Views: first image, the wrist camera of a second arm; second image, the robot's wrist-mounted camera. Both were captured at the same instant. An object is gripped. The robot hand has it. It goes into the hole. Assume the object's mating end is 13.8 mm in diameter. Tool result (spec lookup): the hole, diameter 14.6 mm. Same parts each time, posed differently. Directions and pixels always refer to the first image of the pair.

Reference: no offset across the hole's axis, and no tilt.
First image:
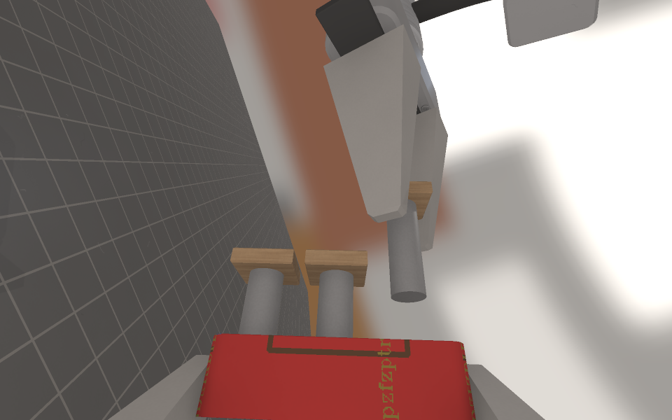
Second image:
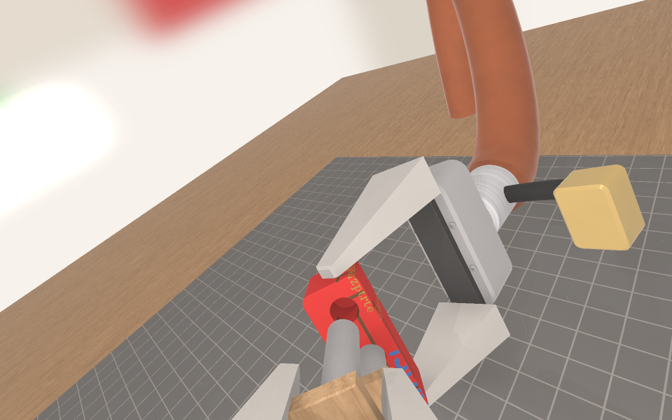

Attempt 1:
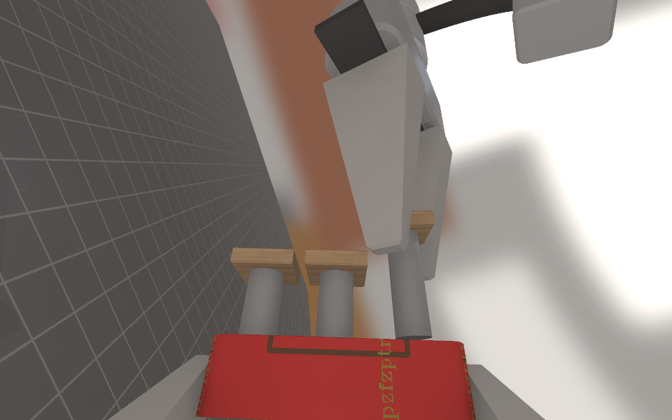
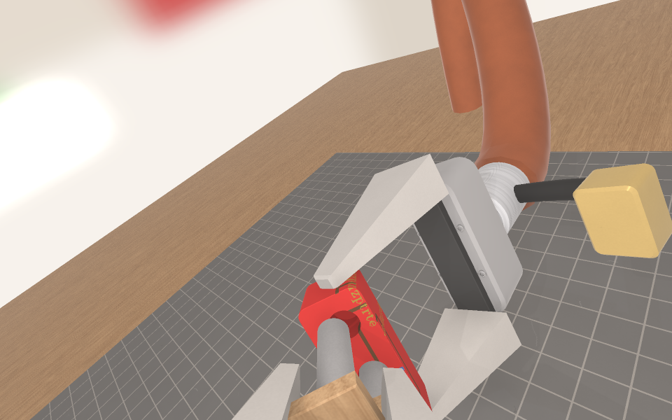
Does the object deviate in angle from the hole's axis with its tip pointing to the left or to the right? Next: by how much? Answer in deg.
right, 2°
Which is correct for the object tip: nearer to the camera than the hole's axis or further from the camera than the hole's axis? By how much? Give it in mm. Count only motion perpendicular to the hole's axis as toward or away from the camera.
further, 5 mm
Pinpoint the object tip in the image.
[413, 338]
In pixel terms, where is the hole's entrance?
[412, 347]

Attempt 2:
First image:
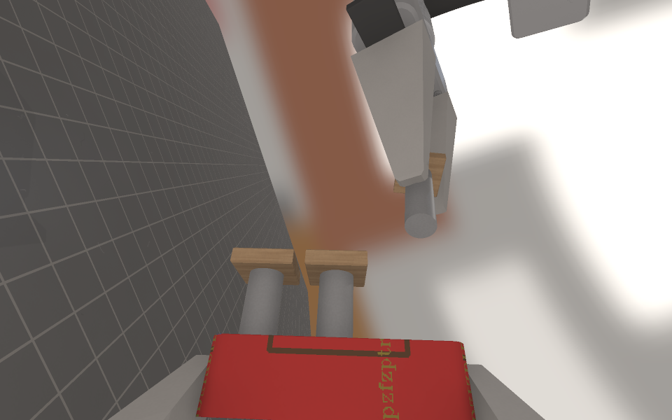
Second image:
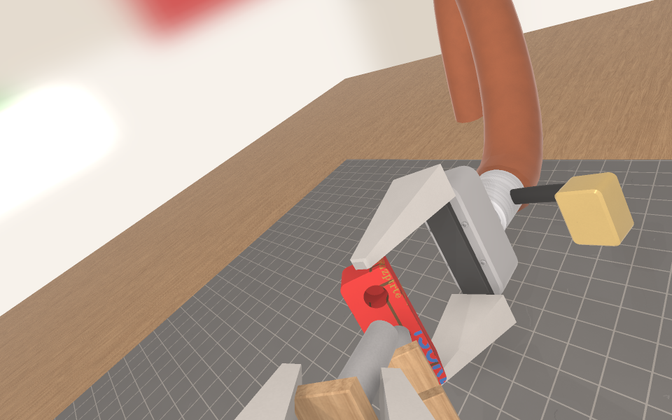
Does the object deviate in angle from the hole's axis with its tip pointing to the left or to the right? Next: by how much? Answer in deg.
left, 3°
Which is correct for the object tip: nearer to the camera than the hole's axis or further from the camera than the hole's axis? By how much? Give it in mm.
nearer, 2 mm
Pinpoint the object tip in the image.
[420, 226]
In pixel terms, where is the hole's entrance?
[412, 347]

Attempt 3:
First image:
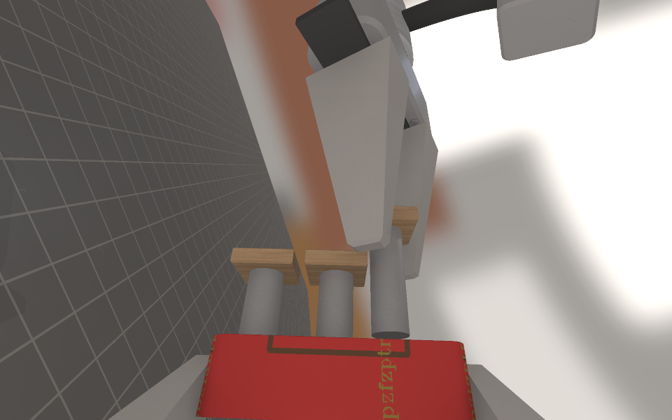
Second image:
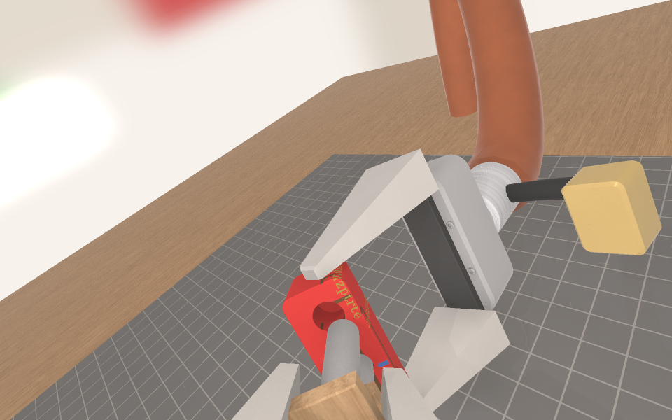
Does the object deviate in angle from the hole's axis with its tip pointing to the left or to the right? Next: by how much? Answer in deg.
0°
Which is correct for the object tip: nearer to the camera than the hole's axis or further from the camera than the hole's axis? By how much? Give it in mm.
nearer, 4 mm
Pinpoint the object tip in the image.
[390, 335]
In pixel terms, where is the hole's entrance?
[412, 347]

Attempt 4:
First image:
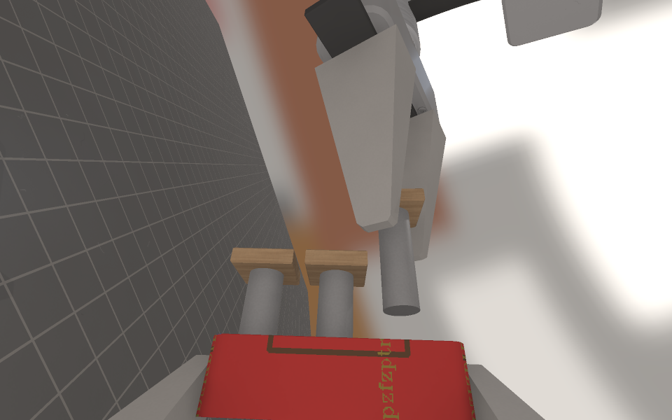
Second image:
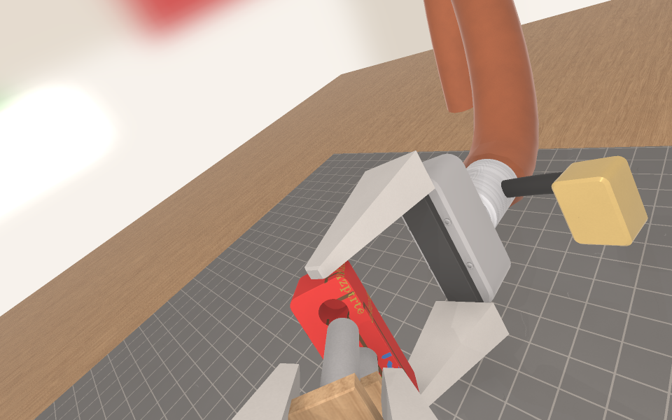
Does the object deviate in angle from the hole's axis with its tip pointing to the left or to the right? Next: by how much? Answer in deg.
right, 1°
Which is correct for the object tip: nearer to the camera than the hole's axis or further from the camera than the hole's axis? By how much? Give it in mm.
nearer, 4 mm
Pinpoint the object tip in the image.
[401, 310]
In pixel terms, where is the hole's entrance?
[412, 347]
